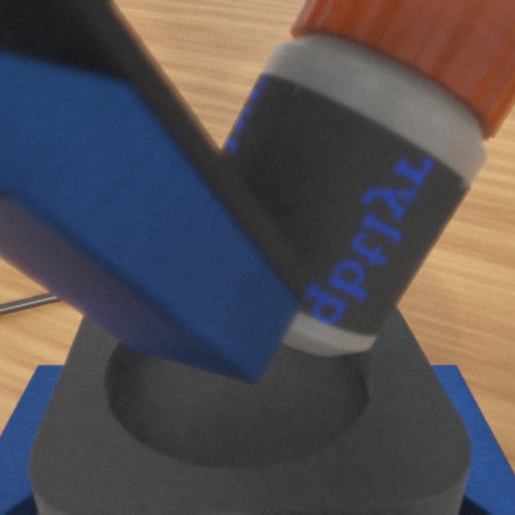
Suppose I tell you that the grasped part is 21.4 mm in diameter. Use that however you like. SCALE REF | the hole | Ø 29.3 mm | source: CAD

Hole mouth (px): [239, 360]
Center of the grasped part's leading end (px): [264, 303]
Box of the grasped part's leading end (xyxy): [186, 258, 341, 355]
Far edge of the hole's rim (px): [240, 292]
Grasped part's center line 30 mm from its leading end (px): [428, 16]
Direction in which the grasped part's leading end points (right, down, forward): [-0.47, 0.86, 0.19]
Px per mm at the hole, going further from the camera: 5.7
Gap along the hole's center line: 9.1 mm
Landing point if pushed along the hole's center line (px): [264, 375]
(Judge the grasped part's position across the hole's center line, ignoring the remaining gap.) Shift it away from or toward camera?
Away
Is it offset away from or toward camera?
Toward
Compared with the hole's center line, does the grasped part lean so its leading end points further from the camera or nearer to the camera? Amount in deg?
Nearer, 15°
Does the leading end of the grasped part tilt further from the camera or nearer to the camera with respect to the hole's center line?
Nearer
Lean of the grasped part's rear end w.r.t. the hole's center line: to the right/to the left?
Right
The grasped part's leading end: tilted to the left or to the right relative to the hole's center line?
Left
